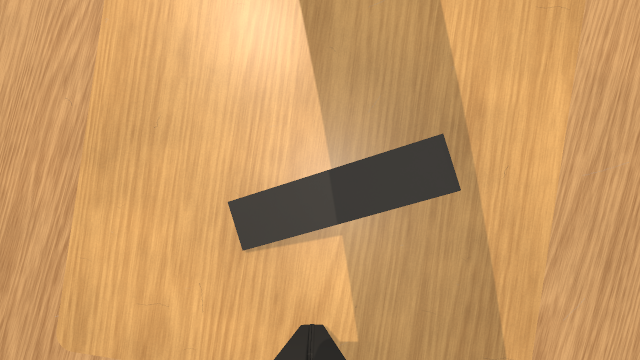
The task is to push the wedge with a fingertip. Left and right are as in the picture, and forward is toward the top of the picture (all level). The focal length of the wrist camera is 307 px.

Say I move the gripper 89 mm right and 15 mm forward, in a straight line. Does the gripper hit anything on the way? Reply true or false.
false
